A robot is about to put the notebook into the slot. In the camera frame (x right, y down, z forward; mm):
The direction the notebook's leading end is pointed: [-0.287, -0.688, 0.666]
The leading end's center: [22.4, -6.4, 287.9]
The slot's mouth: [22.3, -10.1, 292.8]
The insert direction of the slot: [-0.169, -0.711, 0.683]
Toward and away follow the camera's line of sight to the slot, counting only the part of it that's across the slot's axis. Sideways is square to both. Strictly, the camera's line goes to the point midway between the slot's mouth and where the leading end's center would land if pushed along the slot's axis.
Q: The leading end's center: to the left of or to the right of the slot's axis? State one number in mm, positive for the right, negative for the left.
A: -0.6
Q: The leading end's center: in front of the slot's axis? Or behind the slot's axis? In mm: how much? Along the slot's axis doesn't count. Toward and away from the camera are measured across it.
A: In front, 1.1 mm
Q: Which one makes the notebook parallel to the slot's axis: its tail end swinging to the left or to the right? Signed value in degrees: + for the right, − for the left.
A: -7
